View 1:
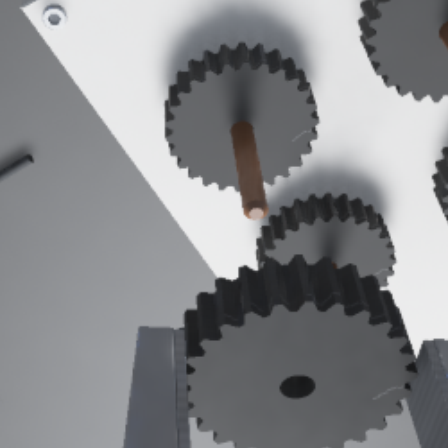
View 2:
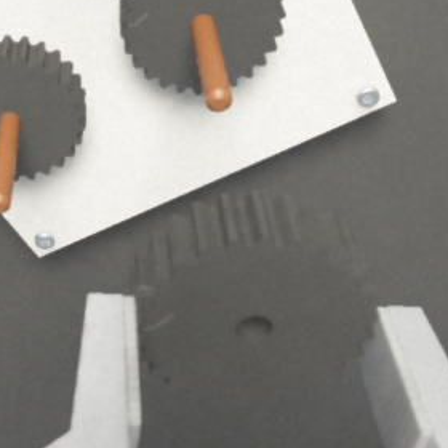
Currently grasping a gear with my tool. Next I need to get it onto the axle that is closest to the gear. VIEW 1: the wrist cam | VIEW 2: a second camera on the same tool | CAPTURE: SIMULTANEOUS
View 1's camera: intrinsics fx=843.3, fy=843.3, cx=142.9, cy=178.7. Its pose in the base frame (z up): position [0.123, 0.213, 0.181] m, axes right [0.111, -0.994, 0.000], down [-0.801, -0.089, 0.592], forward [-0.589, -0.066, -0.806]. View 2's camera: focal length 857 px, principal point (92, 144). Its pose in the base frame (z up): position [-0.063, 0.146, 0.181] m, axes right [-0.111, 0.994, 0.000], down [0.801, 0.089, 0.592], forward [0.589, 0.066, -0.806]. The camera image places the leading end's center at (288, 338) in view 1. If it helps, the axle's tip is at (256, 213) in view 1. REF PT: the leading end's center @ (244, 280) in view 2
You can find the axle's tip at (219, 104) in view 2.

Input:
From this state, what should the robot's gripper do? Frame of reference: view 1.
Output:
Move the gear 1.7 mm left and 5.7 mm farther from the camera. Then push it straight on.
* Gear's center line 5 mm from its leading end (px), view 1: (293, 362)
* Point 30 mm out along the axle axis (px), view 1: (275, 323)
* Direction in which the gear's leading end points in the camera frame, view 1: [0.00, -0.59, 0.81]
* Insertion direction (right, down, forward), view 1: [0.00, -0.59, 0.81]
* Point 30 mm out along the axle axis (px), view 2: (242, 211)
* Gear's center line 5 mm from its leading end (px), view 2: (249, 304)
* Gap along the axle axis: 38.9 mm
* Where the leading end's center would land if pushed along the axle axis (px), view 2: (214, 130)
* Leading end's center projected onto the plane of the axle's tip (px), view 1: (260, 189)
